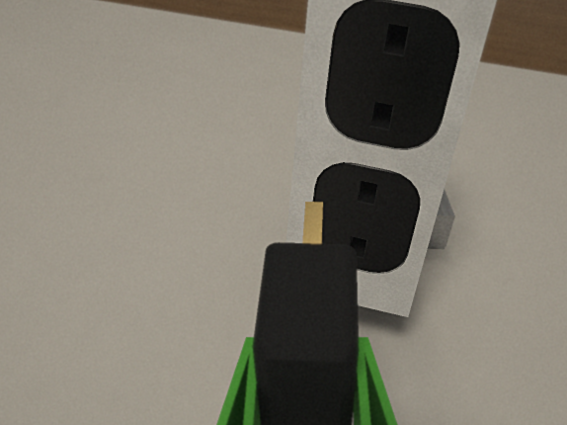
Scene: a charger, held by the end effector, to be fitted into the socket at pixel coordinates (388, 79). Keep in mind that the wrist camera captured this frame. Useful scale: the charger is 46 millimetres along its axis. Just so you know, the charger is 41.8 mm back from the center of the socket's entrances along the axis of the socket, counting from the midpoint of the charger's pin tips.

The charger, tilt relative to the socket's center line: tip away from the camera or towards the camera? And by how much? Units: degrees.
3° towards
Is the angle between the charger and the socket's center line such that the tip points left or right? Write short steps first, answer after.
Tip at (313, 244)
30 mm back along its center line: (308, 345)
If it were straight, that would be at (281, 332)
The difference has a component of 30.1 px right
At about 4.83 px/mm, that's 30.1 / 4.83 = 6.2 mm
Its back end leans asin(6.2 / 30) = 12° that way, so its tip points left
So: left
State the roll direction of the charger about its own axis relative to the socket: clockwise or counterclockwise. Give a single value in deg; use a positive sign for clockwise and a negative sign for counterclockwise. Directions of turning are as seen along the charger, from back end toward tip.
-5
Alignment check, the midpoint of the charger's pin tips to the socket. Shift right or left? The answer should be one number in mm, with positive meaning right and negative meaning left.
4.0
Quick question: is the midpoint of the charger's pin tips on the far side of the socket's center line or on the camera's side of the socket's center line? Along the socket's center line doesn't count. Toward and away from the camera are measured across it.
far side
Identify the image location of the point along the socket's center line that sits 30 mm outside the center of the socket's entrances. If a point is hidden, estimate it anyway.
(371, 130)
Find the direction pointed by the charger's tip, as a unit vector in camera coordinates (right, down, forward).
[0.04, -0.67, 0.74]
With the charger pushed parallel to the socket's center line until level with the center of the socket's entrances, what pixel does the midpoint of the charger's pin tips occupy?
(345, 160)
